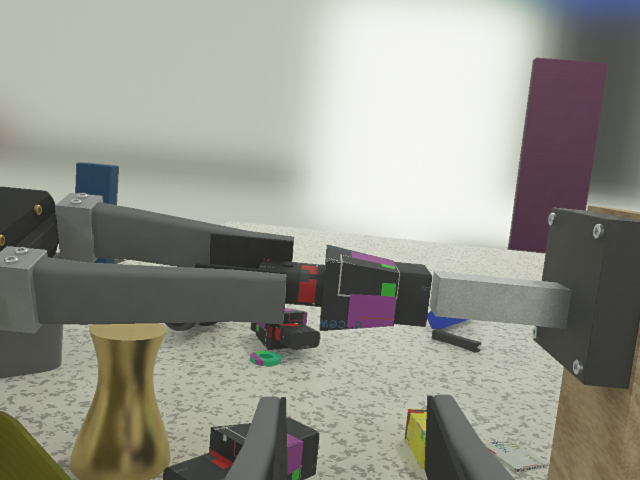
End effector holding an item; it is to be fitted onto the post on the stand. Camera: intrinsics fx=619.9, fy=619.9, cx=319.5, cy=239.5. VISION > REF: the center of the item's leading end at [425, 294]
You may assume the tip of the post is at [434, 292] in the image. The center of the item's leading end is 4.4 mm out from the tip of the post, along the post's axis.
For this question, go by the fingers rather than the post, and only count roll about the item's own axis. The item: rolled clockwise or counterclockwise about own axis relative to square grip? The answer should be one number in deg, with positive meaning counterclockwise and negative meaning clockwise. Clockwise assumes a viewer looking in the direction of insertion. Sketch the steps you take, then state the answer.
Across its leading end, its midline runs from [422, 320] to [428, 269]
Square in the fingers, that would run from [421, 317] to [429, 271]
So it's rolled about 15° counterclockwise
So: 15
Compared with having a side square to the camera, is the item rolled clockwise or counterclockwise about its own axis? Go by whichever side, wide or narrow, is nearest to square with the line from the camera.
Clockwise
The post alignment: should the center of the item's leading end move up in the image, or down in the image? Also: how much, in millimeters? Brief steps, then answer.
Leading end at [425, 294], post at [434, 292]
Gap along the axis ≈ 4.4 mm
Pushed straight on, it lands at [435, 295]
Its miss has a component of 2.9 px down in the image
Scale that way ≈ 2.22 px/mm
Offset = 2.9 / 2.22 = 1.3 mm
So: Up, 1.3 mm
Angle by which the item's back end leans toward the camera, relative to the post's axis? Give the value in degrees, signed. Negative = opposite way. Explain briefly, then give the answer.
If it were straight, the item would be seen about 80° from end-on
It's seen about 80° from end-on
Its back end leans 80 - 80 = 0°
So: 0
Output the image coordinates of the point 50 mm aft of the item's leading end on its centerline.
[314, 284]
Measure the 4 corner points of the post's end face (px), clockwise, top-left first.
[433, 270], [440, 277], [435, 316], [429, 307]
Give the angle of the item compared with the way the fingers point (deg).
0°
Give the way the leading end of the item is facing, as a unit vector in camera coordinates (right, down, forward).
[1.00, 0.09, 0.00]
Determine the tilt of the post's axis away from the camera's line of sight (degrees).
79°
